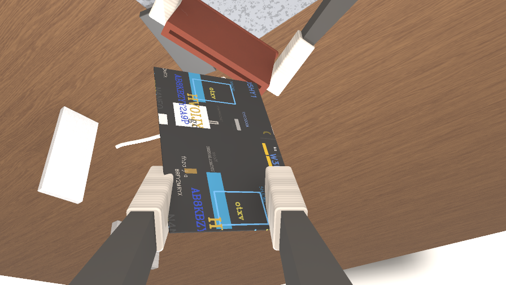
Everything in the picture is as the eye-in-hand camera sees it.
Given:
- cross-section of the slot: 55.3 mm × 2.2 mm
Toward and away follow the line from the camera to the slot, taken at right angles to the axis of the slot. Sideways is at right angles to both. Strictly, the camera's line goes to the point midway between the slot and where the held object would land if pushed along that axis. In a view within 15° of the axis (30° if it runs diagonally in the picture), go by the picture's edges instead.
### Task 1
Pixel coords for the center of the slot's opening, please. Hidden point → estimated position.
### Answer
(216, 60)

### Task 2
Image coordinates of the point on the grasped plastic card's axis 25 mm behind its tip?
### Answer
(216, 111)

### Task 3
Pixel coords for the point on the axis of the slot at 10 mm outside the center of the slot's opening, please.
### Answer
(212, 70)

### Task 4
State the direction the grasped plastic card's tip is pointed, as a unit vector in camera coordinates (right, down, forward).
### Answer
[-0.22, -0.77, 0.60]

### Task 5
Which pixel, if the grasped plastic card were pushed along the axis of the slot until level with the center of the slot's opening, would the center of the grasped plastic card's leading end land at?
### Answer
(213, 63)

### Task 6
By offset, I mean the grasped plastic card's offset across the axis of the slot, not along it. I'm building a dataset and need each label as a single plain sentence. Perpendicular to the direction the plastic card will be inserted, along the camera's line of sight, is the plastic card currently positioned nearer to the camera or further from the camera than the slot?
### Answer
It is positioned further from the camera.

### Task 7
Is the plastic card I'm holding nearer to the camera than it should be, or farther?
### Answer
It's farther than it should be.

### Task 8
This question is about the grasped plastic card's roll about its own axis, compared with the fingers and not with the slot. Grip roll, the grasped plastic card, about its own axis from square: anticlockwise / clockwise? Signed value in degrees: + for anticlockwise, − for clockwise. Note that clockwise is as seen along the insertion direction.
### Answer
-20

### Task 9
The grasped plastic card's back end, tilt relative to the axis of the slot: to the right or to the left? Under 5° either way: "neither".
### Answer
Right

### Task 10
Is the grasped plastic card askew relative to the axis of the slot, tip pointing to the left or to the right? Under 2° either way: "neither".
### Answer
Left

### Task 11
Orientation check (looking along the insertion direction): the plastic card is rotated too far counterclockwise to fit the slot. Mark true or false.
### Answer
True

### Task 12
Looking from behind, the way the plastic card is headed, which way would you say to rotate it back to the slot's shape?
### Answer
Clockwise.

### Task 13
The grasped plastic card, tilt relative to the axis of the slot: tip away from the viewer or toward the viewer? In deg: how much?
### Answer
0°
